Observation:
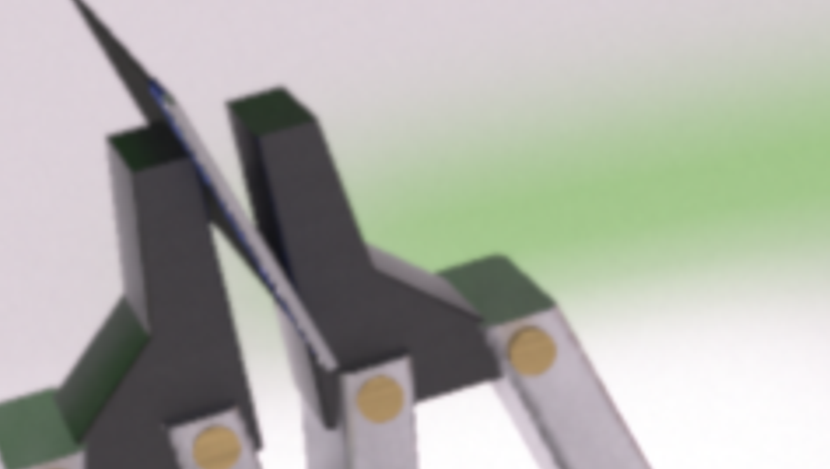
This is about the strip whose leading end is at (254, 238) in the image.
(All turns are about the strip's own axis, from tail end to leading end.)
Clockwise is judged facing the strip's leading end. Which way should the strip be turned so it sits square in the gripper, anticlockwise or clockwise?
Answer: clockwise
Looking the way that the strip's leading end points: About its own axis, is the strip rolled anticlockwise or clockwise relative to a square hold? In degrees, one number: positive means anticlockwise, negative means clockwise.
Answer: -17
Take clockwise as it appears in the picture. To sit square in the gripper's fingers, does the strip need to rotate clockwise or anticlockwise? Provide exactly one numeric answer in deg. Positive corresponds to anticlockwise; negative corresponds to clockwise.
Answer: -17
